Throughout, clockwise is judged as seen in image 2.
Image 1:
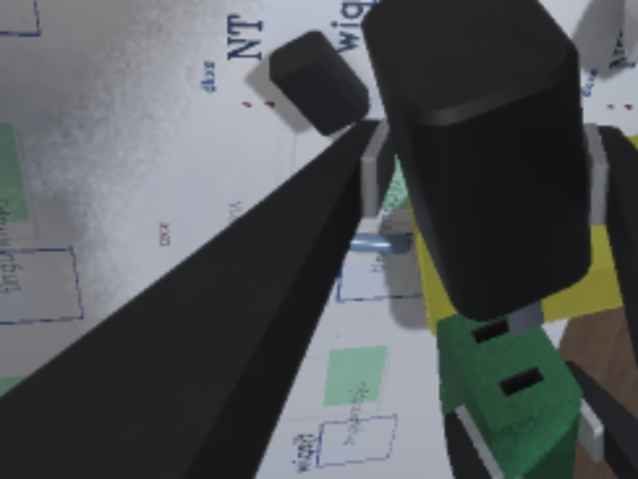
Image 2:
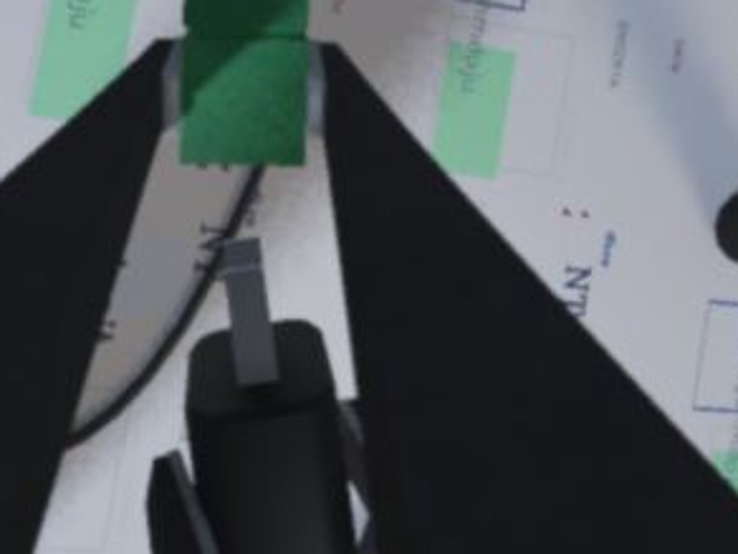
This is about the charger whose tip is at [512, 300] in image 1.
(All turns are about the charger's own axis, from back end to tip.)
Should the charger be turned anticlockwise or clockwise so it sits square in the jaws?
Anticlockwise
